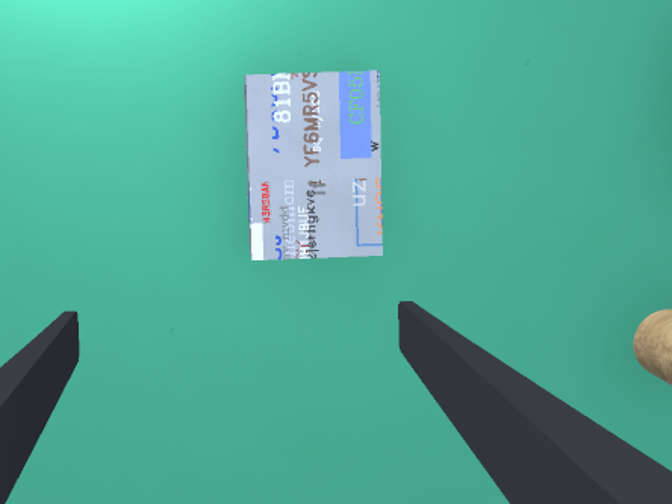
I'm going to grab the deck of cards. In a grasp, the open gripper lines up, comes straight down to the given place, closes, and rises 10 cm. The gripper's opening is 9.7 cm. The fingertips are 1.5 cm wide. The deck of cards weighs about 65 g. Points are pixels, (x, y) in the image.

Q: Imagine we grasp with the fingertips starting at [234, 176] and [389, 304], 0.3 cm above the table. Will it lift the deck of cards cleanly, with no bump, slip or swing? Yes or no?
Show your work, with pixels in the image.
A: Way in: clear.
The fingers overlap it by 1.3 cm from their tips.
They meet a corner or a slope.
That's too steep for friction to hold.
Answer: No
